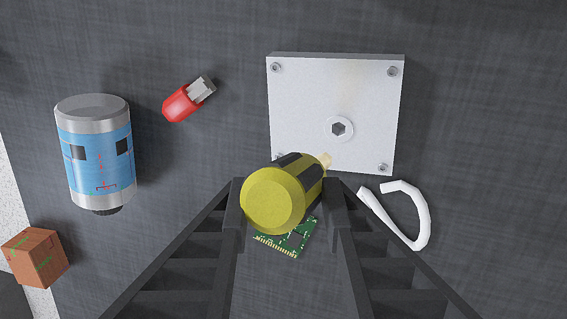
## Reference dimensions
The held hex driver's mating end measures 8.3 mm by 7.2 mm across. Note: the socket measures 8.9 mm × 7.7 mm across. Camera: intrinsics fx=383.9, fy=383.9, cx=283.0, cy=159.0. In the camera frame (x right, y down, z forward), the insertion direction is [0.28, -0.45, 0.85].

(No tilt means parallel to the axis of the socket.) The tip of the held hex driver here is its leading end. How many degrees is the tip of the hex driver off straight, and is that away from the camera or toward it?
18°, away from the camera
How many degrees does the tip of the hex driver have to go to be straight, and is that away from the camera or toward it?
18°, toward the camera
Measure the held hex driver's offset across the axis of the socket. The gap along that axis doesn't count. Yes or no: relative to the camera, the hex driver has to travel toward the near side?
Yes
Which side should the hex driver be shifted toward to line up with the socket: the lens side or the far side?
the lens side
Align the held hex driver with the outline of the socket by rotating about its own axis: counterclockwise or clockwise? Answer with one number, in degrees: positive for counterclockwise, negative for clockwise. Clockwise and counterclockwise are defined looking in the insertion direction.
2
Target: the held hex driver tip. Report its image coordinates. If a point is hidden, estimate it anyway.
(324, 160)
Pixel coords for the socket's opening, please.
(338, 129)
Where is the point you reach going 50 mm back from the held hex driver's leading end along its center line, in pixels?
(300, 178)
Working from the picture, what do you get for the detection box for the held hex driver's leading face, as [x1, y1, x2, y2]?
[318, 153, 331, 166]
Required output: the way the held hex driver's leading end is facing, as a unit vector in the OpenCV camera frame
[0.28, -0.14, 0.95]
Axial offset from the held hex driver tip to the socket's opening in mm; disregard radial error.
33 mm
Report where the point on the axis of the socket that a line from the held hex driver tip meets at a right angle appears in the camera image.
(327, 155)
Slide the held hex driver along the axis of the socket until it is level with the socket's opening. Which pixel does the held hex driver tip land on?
(335, 133)
